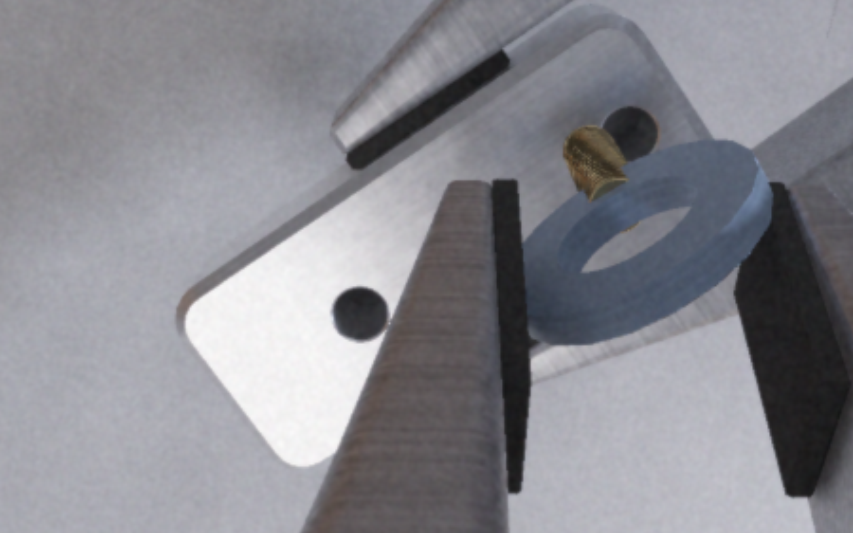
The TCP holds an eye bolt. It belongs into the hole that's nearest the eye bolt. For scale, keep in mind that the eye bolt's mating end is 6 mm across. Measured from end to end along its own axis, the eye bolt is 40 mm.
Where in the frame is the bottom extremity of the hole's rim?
(628, 162)

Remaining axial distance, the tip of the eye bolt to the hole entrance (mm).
Hard to tell from nearly end-on: about 0 to 9 mm. A look from the side would settle it.

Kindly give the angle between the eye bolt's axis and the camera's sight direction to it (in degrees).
19°

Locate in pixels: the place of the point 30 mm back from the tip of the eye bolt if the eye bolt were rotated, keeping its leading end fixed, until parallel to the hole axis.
(630, 215)

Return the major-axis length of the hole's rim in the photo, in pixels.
57 px

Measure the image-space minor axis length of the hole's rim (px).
55 px

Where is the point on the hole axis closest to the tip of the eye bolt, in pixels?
(638, 145)

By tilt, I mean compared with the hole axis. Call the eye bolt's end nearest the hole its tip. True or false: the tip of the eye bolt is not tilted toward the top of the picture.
False

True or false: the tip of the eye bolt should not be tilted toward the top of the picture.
True

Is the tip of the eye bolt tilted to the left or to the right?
The tip is tilted to the left.

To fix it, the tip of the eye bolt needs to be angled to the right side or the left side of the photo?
It needs to be angled to the right side.

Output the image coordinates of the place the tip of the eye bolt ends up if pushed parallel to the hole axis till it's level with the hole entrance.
(581, 139)

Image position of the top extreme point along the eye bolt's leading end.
(589, 124)

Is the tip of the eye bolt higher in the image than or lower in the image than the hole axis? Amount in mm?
lower, 0.5 mm

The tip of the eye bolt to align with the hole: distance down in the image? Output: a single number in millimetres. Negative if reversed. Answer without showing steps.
-0.5

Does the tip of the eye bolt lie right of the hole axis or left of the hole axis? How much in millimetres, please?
left, 5.6 mm

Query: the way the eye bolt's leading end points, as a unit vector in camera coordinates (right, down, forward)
[-0.03, -0.29, 0.96]

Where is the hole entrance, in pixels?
(629, 134)

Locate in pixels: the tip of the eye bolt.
(588, 149)
